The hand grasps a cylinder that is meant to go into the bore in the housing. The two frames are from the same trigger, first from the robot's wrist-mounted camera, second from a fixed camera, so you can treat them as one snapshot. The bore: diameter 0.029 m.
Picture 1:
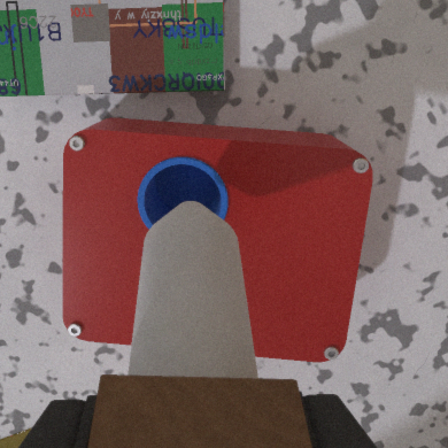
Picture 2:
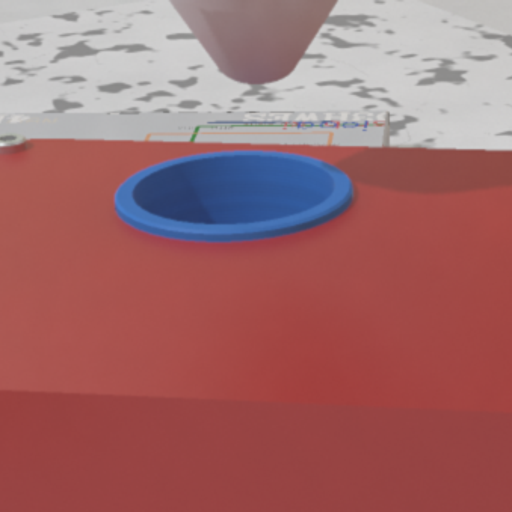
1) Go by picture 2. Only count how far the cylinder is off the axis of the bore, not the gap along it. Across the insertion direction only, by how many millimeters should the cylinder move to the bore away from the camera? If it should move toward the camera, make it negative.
-1 mm
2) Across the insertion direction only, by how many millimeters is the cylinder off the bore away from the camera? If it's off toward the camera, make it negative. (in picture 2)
+1 mm
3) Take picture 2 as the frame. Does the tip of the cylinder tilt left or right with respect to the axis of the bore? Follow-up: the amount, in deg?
Left, 1°
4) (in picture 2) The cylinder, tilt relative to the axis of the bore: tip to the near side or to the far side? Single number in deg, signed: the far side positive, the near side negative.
19
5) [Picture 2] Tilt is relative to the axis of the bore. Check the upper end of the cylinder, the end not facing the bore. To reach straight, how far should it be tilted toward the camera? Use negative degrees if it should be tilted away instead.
-19°
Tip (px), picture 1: (190, 214)
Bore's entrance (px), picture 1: (182, 202)
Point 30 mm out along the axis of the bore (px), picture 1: (175, 230)
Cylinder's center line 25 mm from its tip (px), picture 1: (191, 267)
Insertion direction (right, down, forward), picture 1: [0.05, -0.23, 0.97]
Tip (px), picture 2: (257, 61)
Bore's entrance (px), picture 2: (234, 188)
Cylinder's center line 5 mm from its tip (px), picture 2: (256, 30)
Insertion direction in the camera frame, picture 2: [0.02, 0.90, 0.43]
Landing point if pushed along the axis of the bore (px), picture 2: (263, 184)
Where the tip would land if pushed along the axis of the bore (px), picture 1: (193, 198)
